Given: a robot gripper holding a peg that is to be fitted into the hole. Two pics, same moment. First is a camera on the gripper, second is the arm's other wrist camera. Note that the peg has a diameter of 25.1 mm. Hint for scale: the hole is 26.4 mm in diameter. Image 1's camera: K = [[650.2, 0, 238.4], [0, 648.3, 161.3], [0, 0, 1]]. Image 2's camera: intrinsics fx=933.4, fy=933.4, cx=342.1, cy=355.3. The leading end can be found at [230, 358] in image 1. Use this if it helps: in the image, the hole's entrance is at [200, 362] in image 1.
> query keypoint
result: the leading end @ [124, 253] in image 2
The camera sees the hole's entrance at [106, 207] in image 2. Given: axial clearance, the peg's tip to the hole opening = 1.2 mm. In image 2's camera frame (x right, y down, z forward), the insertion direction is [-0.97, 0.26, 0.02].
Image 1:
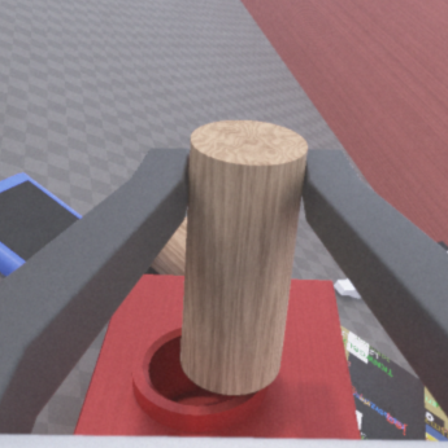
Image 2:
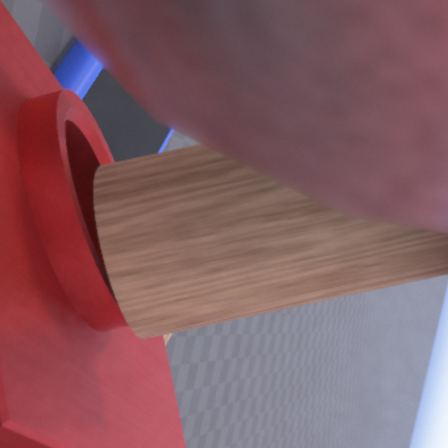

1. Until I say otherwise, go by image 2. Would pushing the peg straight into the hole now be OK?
Not yet. Tilt the peg's rear end 3.0° toward the top of the picture, pivoting on its leading end. Move the peg 6.8 mm toward the top of the picture and 3.0 mm away from the viewer. Then push it straight in.

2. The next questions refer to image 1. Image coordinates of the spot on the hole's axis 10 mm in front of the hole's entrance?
[200, 330]

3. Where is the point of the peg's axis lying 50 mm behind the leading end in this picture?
[245, 179]

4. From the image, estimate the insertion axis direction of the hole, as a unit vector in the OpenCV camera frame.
[-0.02, 0.91, 0.42]

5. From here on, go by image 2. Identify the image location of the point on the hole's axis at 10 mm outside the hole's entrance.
[173, 189]

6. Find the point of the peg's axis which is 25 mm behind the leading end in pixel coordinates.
[295, 216]

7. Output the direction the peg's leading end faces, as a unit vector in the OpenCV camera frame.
[-0.98, 0.21, 0.03]

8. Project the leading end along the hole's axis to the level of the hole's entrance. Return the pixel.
[116, 255]

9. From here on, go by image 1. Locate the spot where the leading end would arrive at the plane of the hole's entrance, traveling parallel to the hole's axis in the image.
[230, 361]

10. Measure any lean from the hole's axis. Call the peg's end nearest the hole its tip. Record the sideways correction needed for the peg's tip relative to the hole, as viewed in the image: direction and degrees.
Right, 3.0°

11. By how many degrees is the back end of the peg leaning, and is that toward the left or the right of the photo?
3.0°, toward the right.
